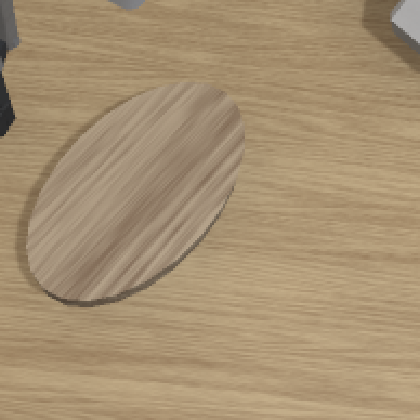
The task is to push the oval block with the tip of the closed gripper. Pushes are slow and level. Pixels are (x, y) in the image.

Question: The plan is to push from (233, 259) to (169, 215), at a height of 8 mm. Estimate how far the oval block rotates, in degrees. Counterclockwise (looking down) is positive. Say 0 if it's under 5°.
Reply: 0

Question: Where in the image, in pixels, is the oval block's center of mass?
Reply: (139, 190)

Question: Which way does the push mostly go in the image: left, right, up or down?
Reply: left
